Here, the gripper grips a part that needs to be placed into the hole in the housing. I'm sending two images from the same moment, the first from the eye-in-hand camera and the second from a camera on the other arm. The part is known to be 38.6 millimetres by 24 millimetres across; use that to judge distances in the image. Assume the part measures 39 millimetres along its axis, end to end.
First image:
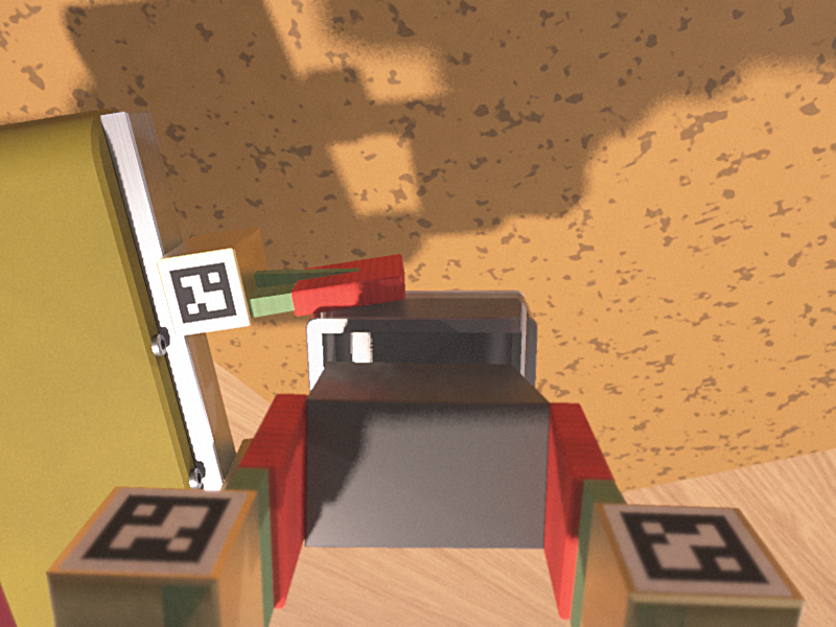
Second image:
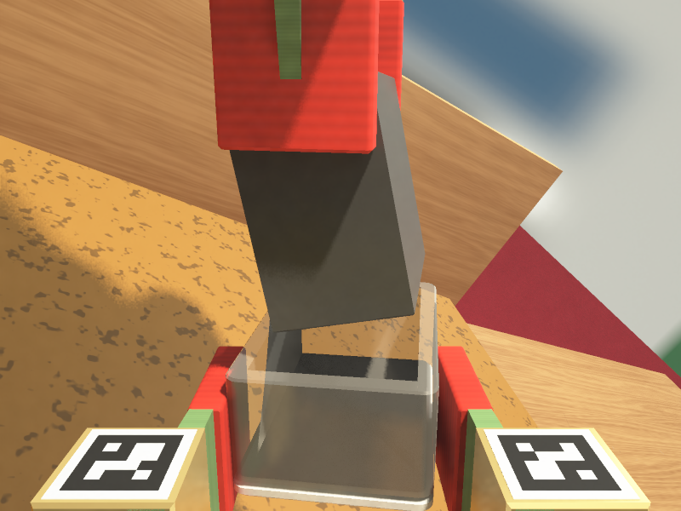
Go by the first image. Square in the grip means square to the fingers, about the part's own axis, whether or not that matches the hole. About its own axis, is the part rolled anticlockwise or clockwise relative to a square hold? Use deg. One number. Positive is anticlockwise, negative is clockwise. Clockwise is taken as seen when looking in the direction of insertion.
+0.3

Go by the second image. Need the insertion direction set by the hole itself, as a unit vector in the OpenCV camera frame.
[0.01, 0.95, 0.31]

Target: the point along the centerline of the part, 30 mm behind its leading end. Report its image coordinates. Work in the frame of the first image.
[424, 460]

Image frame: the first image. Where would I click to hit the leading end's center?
[418, 418]

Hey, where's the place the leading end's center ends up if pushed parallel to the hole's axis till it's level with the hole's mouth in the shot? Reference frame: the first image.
[419, 404]

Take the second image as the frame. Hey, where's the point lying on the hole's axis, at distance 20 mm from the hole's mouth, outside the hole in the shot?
[347, 225]

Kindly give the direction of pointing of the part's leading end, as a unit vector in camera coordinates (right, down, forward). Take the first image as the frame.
[-0.03, -0.09, 1.00]

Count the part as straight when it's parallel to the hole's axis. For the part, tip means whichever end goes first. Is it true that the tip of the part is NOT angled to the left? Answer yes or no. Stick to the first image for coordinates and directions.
no

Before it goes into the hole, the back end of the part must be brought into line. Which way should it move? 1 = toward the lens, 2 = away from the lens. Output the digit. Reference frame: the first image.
2

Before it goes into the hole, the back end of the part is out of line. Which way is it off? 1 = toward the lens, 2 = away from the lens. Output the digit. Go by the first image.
1

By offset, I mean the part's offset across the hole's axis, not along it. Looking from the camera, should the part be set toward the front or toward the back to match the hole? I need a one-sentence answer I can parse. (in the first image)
It should be set toward the front.

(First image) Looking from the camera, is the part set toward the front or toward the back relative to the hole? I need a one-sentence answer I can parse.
It is set toward the back.

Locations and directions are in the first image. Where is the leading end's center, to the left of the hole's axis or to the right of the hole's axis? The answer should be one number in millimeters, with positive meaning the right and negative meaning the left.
-0.4

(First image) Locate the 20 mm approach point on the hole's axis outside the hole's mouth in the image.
[419, 435]

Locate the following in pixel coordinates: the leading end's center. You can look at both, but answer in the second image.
[359, 289]

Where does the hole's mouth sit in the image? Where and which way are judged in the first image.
[421, 394]

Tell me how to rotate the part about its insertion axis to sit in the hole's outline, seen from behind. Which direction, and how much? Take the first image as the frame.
Counterclockwise, 1.9 degrees

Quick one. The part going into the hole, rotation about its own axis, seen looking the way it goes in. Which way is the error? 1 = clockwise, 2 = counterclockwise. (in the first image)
1

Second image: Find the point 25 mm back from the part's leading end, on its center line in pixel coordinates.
[334, 161]

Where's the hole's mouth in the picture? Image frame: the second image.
[347, 321]

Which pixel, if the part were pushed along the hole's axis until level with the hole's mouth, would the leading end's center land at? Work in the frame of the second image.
[359, 323]
